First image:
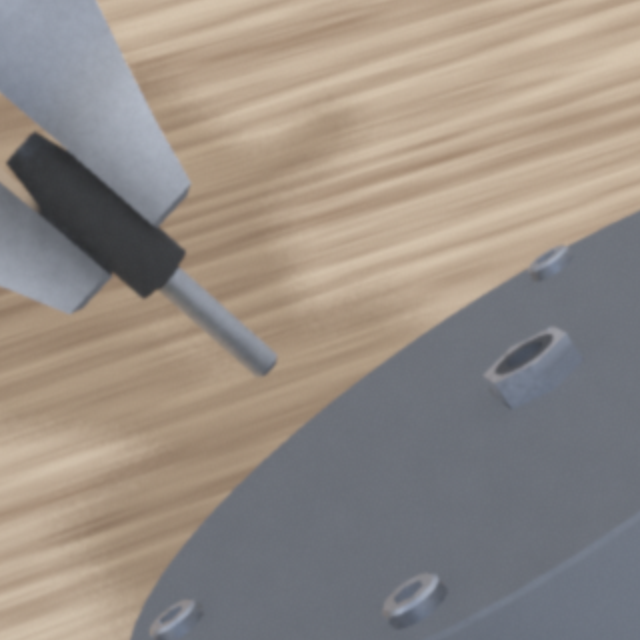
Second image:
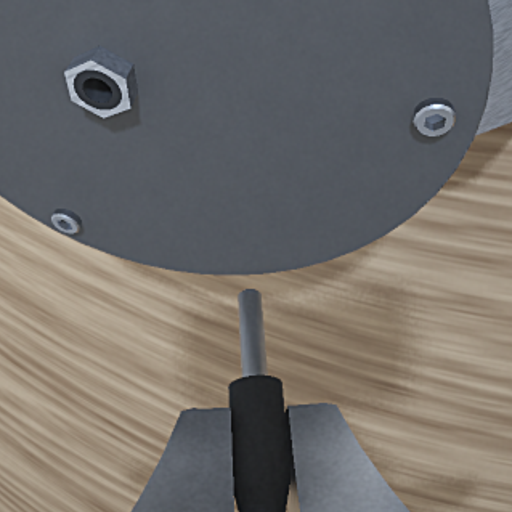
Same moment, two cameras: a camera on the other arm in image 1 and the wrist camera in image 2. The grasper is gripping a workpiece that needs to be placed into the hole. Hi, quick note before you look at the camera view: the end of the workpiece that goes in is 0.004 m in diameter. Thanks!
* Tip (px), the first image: (269, 368)
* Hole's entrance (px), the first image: (524, 354)
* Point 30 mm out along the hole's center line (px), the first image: (375, 126)
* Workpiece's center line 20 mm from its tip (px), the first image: (152, 264)
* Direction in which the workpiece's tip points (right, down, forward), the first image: [0.70, 0.64, 0.31]
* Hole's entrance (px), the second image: (97, 90)
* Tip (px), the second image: (249, 292)
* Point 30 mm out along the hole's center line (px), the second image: (6, 252)
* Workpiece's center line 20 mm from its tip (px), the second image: (256, 397)
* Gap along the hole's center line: 7.7 mm
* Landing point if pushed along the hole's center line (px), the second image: (257, 257)
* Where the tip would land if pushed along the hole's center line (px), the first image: (303, 416)
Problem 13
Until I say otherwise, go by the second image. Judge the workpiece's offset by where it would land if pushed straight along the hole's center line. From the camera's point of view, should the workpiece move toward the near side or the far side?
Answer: Toward the near side.
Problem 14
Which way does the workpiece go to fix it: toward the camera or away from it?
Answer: Toward the camera, 28.5 mm.
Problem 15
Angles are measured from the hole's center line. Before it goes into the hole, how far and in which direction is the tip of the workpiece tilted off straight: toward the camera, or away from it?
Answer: 6° away from the camera
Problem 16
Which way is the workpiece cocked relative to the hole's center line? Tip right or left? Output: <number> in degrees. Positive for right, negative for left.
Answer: -12
